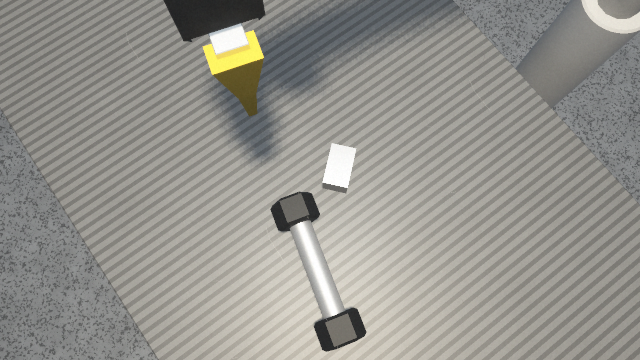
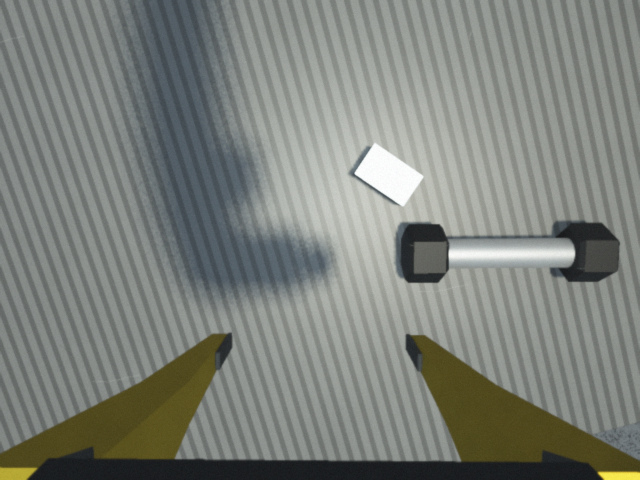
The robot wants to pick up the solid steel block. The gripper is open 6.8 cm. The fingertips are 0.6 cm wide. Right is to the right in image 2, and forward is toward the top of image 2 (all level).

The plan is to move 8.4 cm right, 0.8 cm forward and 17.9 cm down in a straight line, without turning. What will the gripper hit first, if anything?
The dumbbell
